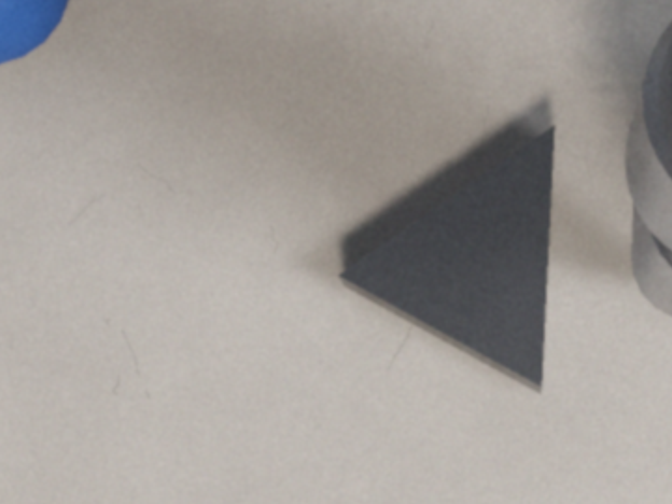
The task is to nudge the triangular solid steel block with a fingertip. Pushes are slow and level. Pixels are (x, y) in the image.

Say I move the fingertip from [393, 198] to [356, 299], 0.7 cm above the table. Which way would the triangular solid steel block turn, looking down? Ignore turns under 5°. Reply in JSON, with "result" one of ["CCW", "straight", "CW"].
{"result": "CCW"}
